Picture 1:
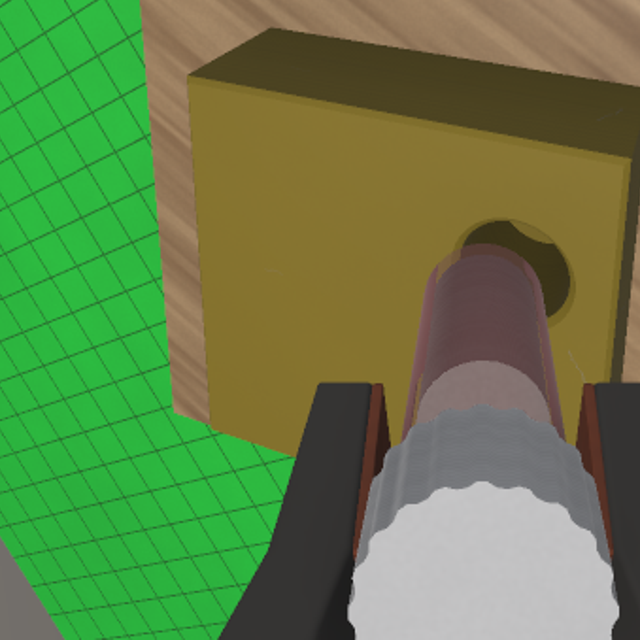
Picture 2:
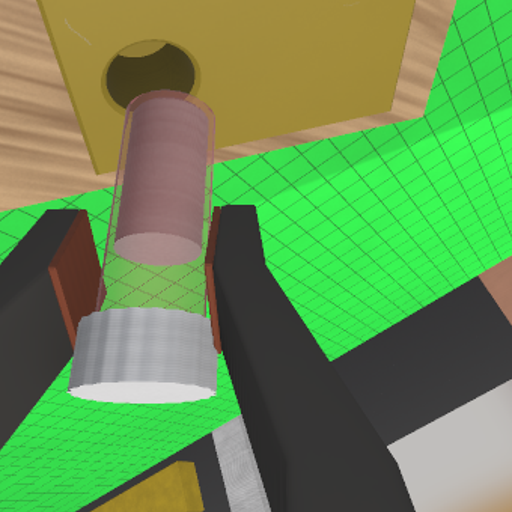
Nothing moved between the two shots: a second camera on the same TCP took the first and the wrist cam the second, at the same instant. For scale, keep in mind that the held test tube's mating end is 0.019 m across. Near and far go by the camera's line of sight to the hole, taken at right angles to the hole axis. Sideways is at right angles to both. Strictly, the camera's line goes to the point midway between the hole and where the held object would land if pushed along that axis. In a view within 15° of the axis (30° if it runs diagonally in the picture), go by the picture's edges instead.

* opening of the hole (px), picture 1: [511, 276]
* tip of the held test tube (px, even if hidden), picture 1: [483, 298]
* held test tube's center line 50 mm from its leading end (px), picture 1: [483, 549]
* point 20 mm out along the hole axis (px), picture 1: [474, 358]
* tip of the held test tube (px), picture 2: [171, 115]
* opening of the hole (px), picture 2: [152, 82]
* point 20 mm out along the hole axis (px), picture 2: [170, 141]
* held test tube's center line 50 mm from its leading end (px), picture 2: [148, 351]
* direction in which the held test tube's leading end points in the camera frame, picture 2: [-0.02, -0.87, 0.50]
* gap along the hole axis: 9.6 mm
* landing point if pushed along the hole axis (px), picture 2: [163, 88]
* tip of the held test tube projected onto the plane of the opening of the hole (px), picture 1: [500, 263]
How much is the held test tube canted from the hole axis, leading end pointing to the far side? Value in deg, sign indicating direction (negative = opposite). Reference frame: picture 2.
-11
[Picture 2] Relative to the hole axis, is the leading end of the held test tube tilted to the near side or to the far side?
near side
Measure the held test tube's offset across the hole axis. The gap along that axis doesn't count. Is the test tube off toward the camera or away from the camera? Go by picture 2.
away from the camera
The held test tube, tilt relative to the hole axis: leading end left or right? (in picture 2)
right
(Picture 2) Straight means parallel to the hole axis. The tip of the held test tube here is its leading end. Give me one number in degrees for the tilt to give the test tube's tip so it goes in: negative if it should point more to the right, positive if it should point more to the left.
+18°
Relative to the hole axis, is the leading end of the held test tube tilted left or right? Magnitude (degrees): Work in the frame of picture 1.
left, 12 deg
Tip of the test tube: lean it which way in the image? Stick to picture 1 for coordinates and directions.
Right
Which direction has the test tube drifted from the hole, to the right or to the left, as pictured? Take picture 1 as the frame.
It has drifted to the left.
